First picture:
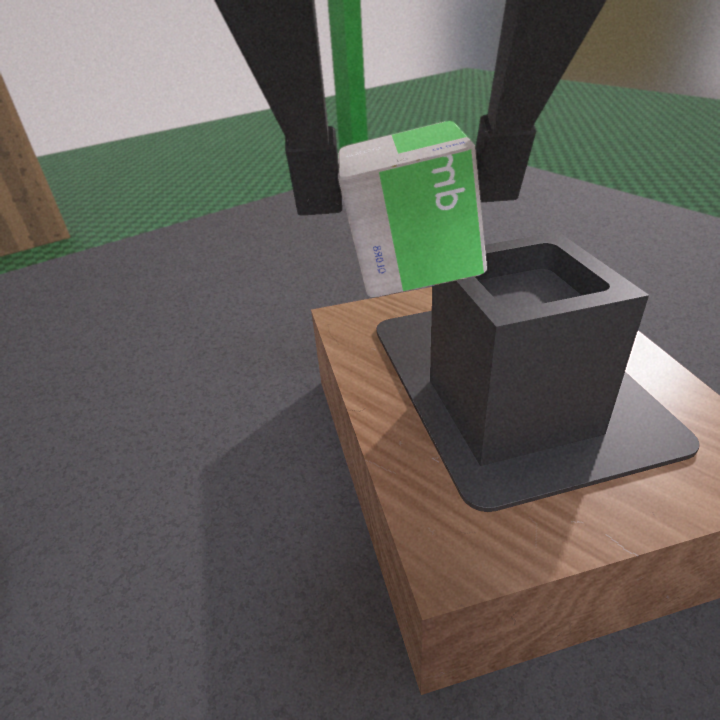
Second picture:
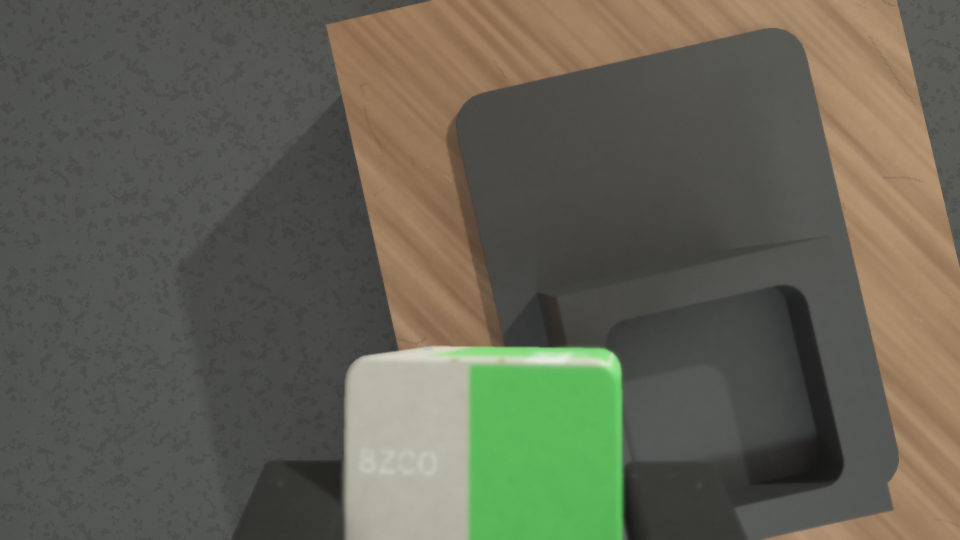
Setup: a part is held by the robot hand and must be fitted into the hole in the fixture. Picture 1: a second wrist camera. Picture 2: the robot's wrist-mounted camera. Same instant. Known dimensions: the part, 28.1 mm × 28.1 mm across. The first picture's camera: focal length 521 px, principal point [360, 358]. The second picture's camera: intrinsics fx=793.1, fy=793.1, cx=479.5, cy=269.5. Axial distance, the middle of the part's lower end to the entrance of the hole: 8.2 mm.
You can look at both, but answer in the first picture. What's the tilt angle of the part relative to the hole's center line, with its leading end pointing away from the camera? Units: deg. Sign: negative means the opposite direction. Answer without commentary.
0
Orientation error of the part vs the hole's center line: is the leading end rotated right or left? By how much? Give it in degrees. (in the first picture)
right, 10°
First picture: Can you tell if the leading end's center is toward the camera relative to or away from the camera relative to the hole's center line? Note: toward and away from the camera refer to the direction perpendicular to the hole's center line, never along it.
toward
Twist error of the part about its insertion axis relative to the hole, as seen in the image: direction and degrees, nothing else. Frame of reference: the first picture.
clockwise 13°
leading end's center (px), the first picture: [420, 262]
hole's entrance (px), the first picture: [531, 272]
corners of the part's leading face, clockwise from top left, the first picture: [365, 252], [464, 230], [487, 273], [369, 299]
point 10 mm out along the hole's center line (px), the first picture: [536, 237]
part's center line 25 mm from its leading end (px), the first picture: [402, 160]
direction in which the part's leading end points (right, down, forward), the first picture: [0.22, 0.80, 0.55]
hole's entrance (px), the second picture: [724, 403]
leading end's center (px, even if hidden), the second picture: [514, 452]
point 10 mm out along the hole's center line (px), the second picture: [747, 415]
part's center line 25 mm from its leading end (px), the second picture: [482, 493]
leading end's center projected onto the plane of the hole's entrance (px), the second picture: [512, 440]
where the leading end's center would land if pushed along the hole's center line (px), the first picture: [420, 290]
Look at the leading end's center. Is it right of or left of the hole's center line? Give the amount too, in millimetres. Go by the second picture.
left, 30.5 mm
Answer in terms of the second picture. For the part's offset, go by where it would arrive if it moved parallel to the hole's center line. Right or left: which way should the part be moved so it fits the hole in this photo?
right
